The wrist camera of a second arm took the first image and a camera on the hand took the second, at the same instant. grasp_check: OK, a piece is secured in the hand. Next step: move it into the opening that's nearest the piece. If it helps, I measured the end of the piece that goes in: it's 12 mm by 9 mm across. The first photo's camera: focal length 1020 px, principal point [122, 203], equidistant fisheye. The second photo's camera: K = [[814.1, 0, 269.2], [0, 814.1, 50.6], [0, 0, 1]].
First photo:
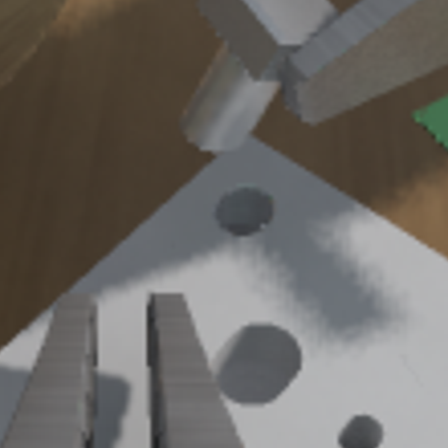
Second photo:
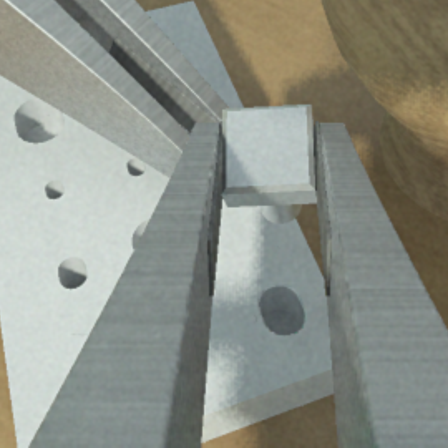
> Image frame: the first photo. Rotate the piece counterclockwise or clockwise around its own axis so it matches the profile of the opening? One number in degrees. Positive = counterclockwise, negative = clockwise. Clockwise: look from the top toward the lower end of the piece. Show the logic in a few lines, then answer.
Across its lower end, its midline runs from [198, 116] to [222, 150]
Matched to the opening, that would run from [193, 118] to [228, 148]
So it's rolled about 20° clockwise
Answer: +20

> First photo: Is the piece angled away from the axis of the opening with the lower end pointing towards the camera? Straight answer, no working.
Yes

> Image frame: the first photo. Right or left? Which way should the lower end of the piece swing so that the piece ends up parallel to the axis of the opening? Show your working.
Lower end at [210, 133]
20 mm back along its center line: [266, 41]
If it were straight, that would be at [226, 39]
The difference has a component of 39.5 px right
At about 6.72 px/mm, that's 39.5 / 6.72 = 5.9 mm
Its top leans asin(5.9 / 20) = 17° that way, so its lower end points left
Answer: Right

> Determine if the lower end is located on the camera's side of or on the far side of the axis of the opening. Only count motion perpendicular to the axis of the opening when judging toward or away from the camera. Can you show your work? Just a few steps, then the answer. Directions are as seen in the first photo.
The first photo: lower end at [210, 133], opening at [244, 210]
The second photo: lower end at [280, 197], opening at [281, 309]
Let g be the gap along the axis, d the offset away from the first photo's camera, and s the offset to the right in the first photo
s ≈ -8.3 mm
In the first photo it looks 10.9 mm out along the axis: 0.66 g + 0.75 d + 0.03 s = 10.9
In the second photo it looks 22.7 mm out along the axis: 0.49 g - 0.56 d - 0.67 s = 22.7
Solving: g = 25.9 mm, d = -7.9 mm
Answer: Camera's side

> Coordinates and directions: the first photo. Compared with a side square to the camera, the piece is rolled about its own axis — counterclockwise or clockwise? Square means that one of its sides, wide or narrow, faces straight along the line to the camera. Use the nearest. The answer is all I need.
Clockwise

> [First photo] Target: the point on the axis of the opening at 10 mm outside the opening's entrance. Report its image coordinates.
[252, 174]

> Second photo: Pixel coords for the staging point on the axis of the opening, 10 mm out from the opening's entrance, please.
[282, 285]

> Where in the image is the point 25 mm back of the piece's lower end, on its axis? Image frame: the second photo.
[268, 153]

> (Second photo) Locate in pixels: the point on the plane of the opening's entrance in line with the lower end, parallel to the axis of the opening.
[279, 264]

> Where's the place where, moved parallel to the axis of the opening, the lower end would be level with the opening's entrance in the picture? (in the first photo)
[193, 233]

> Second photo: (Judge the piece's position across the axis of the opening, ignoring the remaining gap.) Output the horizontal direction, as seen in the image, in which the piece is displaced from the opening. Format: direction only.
left

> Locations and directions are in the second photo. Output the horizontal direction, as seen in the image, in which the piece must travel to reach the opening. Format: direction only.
right
